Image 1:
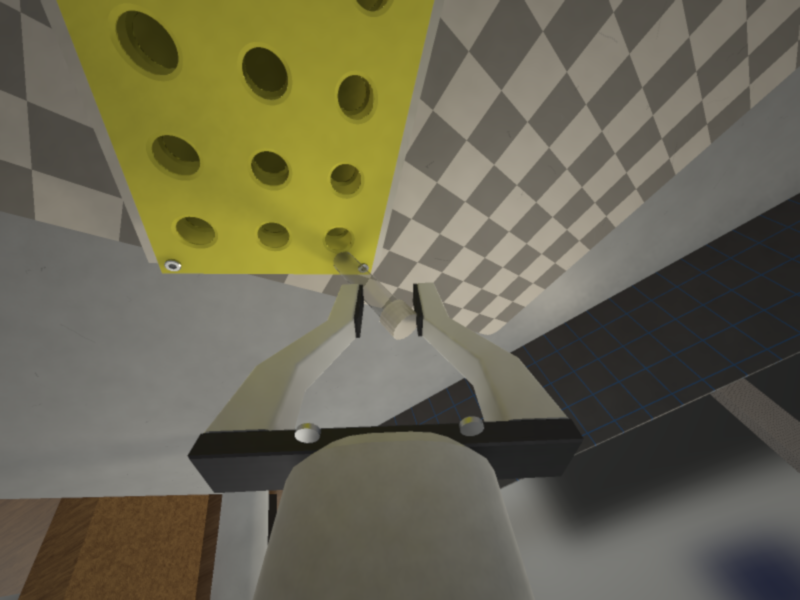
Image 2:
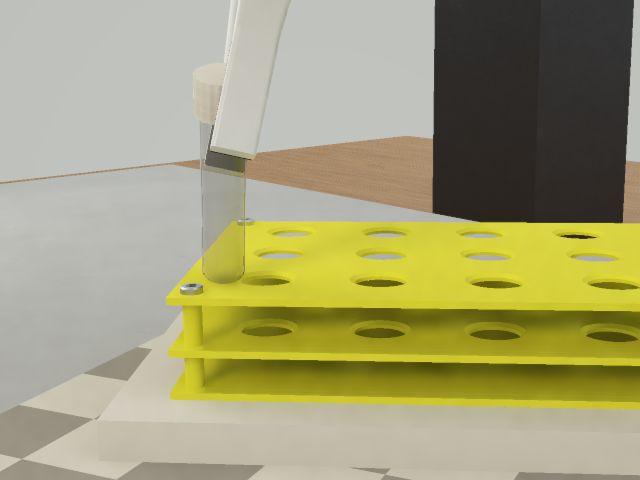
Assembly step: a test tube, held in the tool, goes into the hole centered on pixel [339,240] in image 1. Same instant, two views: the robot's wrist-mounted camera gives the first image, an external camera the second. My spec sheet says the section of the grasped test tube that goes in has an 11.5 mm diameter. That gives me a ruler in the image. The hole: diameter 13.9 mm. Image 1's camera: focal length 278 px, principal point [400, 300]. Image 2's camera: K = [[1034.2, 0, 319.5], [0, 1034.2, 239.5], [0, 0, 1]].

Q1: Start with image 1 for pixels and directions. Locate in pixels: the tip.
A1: [342, 260]

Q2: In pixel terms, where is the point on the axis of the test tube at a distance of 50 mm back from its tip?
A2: [397, 316]

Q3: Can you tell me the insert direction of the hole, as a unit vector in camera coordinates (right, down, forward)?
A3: [-0.30, -0.69, 0.66]

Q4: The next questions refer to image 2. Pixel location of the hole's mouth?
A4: [266, 277]

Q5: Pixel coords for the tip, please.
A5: [223, 273]

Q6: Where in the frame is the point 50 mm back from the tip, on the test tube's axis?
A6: [222, 101]

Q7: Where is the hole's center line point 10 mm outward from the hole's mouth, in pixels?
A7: [265, 241]

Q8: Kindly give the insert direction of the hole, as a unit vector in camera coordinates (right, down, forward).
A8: [0.01, 0.98, 0.21]

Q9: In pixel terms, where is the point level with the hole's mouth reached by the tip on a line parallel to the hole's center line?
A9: [223, 279]

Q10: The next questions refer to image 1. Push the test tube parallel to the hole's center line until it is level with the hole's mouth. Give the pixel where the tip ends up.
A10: [341, 258]

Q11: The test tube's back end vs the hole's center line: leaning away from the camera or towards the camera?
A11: Away

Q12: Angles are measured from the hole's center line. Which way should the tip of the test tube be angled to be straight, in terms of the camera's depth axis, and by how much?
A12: Away from the camera, 2°

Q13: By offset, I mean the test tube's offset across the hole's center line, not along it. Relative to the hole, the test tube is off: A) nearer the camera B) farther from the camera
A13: B

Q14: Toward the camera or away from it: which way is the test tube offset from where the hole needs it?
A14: Away

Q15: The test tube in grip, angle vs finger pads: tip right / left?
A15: Left

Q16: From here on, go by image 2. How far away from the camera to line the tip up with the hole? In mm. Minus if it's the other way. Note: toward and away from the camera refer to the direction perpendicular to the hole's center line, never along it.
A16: 0.7
